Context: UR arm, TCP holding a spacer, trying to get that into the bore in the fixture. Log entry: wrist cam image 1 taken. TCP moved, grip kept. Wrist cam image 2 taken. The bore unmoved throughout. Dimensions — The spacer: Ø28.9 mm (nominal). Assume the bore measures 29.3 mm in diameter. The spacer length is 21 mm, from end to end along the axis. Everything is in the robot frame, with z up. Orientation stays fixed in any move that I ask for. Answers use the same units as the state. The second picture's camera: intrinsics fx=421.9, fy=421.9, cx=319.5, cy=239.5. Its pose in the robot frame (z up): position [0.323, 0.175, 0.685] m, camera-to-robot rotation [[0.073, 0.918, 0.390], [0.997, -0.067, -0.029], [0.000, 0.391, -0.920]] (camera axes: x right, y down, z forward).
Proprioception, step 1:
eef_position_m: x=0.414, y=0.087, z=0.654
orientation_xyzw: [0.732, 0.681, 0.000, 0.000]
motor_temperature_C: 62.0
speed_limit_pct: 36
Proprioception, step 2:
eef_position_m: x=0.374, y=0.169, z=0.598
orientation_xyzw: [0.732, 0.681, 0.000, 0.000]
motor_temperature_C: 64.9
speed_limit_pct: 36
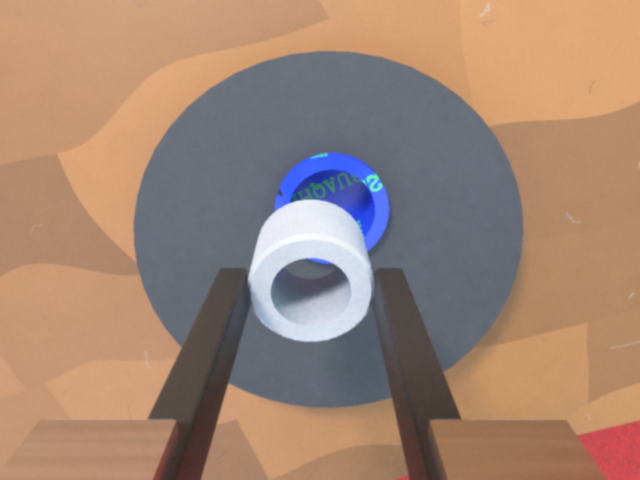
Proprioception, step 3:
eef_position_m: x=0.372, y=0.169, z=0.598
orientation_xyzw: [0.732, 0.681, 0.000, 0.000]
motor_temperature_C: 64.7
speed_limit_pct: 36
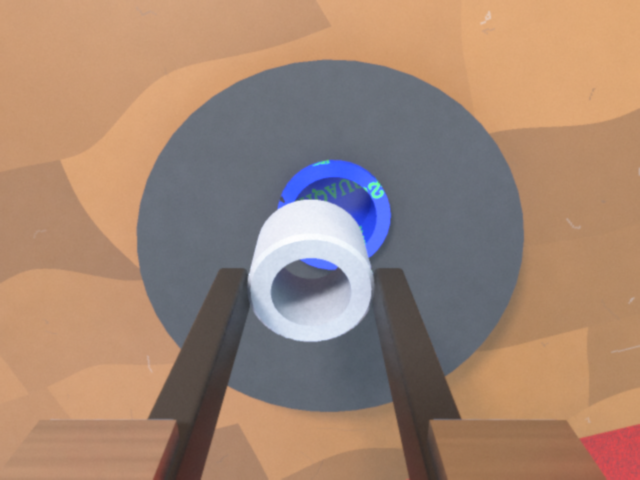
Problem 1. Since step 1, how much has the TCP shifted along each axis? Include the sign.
x=-0.042, y=0.082, z=-0.056
